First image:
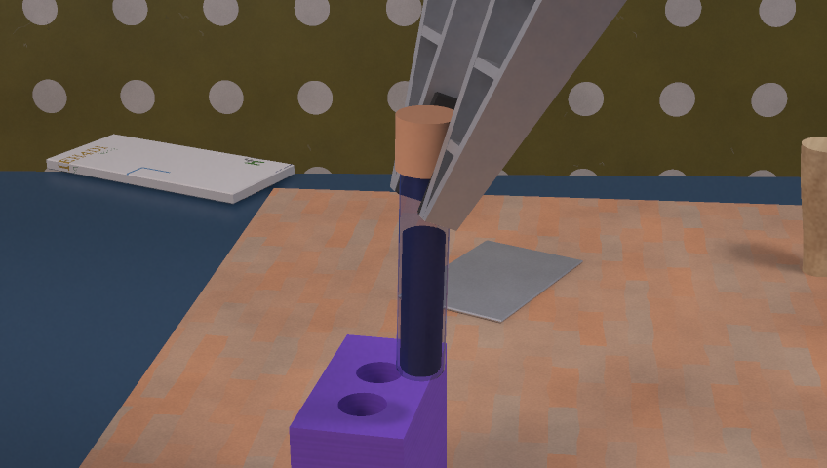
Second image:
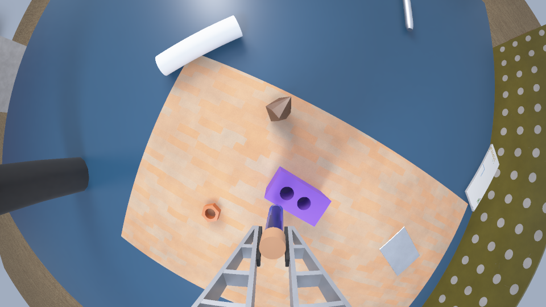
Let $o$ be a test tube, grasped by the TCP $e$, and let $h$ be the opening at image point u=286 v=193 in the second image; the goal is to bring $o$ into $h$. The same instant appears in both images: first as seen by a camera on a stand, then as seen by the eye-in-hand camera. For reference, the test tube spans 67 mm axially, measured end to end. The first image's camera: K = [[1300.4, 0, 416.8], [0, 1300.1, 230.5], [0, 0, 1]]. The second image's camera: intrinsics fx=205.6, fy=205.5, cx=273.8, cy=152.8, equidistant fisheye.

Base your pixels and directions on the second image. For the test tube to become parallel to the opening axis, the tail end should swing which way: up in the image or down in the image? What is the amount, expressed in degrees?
1° up

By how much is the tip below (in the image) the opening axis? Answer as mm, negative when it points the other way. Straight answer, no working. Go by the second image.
12.3

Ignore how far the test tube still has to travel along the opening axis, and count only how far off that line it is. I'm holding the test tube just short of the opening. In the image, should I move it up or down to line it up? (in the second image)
up

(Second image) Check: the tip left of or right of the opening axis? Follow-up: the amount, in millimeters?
9.8 mm left

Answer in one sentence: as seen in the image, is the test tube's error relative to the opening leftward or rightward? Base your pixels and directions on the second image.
Its error is leftward.

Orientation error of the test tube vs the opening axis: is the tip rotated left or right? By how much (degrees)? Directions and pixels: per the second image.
2° right

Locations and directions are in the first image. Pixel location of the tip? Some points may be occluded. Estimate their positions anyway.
(420, 370)

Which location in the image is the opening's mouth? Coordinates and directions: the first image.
(362, 404)

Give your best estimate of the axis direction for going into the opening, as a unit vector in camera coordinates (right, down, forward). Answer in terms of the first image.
[0.01, 0.94, 0.35]

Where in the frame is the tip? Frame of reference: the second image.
(276, 210)

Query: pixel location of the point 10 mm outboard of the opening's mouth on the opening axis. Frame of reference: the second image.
(287, 196)

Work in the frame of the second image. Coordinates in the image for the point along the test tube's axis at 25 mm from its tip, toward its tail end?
(275, 221)

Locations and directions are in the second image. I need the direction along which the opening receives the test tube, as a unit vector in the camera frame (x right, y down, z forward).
[0.00, -0.02, 1.00]

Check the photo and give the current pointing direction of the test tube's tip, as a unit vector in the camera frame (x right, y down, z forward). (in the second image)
[0.04, -0.04, 1.00]

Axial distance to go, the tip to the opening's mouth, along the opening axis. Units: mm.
12.0 mm

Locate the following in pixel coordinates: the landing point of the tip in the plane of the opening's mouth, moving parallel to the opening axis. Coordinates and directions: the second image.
(276, 206)

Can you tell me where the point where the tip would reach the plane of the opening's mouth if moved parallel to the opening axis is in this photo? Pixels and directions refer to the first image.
(420, 413)

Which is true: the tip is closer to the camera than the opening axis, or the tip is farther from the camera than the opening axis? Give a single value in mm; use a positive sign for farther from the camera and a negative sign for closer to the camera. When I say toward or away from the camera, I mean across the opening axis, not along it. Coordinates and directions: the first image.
-5.5
